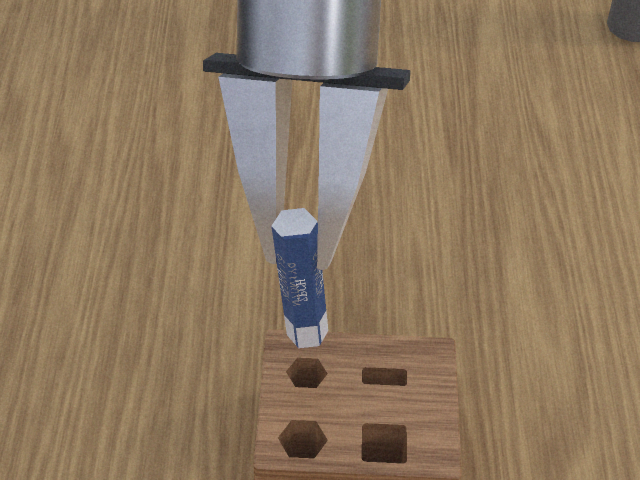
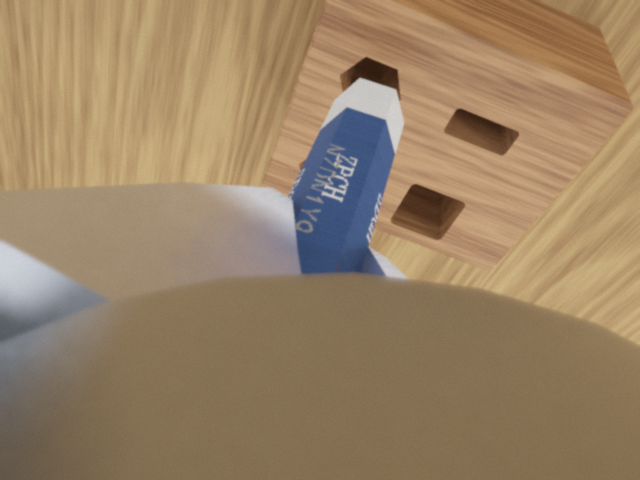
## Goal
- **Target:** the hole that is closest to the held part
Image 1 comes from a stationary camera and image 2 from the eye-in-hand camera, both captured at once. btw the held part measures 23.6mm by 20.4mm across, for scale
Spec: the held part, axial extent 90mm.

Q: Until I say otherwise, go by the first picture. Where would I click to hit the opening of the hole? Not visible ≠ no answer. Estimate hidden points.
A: [306, 372]

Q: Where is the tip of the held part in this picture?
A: [307, 332]

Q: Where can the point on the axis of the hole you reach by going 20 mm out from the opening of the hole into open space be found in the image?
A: [307, 351]

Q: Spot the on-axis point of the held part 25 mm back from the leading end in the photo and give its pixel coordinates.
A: [304, 304]

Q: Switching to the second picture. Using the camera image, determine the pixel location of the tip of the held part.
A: [369, 111]

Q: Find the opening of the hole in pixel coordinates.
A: [370, 87]

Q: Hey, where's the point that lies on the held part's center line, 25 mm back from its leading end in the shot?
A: [352, 154]

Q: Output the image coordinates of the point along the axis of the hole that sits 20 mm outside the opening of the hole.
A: [364, 117]

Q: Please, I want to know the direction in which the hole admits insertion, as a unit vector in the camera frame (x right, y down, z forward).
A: [0.17, -0.69, 0.70]

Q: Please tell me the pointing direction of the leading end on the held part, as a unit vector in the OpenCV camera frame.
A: [0.25, -0.66, 0.71]

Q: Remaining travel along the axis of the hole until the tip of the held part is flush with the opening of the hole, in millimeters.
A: 28 mm

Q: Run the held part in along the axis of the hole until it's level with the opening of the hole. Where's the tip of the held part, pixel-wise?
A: [377, 70]

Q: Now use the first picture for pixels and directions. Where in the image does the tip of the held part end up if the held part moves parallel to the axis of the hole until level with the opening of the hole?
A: [306, 362]

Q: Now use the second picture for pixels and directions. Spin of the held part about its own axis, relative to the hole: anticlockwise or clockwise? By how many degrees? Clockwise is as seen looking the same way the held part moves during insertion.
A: 7° anticlockwise

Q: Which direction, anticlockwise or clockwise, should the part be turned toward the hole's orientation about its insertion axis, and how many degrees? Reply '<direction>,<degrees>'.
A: clockwise,7

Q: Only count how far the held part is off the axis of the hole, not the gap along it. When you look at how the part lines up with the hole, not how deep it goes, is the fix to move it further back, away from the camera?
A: Yes

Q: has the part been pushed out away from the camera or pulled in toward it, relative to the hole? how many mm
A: pulled in toward the camera, 7 mm

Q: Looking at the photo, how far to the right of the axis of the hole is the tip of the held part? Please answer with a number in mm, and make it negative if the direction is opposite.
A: 1

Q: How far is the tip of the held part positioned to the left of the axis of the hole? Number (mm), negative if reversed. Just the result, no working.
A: -1

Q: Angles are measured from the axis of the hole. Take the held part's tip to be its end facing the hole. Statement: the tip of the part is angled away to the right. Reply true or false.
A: true
